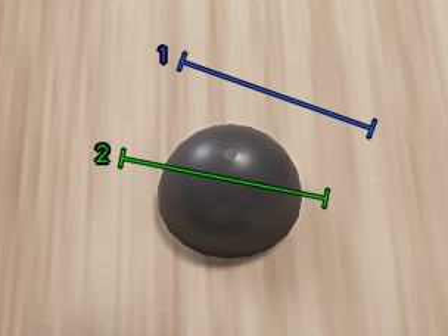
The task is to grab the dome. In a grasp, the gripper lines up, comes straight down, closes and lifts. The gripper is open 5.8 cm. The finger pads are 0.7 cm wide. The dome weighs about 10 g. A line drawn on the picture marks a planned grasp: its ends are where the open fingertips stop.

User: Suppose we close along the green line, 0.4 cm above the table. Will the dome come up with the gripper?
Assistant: Yes.
